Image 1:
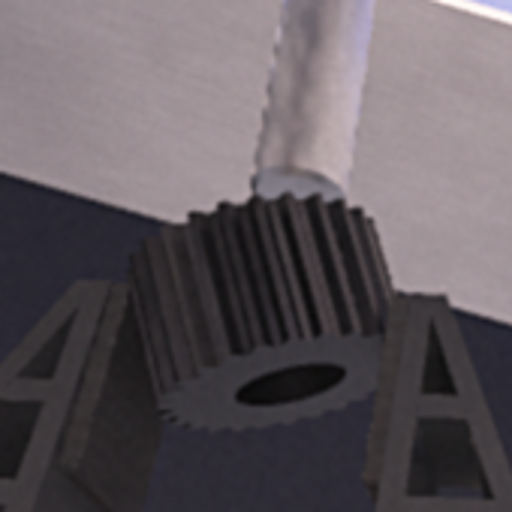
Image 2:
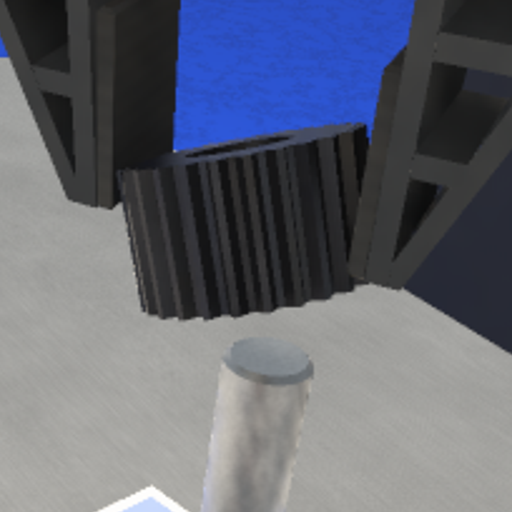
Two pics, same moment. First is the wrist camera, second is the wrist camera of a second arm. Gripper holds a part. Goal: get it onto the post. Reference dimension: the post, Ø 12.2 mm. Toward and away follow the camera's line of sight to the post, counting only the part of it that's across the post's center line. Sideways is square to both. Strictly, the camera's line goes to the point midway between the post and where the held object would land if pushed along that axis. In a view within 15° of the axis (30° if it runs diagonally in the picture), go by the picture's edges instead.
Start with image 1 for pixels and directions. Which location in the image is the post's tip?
(297, 198)
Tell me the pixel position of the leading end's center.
(256, 255)
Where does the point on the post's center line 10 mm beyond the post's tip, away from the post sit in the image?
(286, 267)
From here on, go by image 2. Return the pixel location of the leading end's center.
(259, 288)
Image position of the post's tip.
(269, 355)
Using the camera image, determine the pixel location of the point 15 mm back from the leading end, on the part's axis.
(240, 157)
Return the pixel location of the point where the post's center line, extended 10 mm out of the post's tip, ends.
(281, 287)
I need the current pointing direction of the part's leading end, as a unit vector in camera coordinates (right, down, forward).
[0.18, 0.92, 0.35]
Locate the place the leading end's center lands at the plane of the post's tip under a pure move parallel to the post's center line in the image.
(243, 388)
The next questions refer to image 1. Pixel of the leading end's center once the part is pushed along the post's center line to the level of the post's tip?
(274, 153)
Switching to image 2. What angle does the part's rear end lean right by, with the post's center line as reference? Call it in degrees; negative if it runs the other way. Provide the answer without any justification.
-17.2
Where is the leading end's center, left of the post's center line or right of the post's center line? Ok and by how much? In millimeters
left, 2.6 mm
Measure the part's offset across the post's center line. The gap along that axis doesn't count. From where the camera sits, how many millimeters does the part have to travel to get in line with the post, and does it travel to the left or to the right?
2.6 mm, to the right
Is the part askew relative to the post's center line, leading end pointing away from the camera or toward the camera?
toward
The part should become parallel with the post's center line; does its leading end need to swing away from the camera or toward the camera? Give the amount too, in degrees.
away, 13.4°
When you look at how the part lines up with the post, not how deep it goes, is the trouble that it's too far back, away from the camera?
No
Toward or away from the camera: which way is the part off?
Toward the camera
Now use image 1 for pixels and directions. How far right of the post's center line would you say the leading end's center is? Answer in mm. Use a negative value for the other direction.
-3.6
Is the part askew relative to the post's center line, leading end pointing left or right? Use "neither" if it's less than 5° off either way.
left
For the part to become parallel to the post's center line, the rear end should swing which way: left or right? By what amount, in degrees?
left, 21.7°
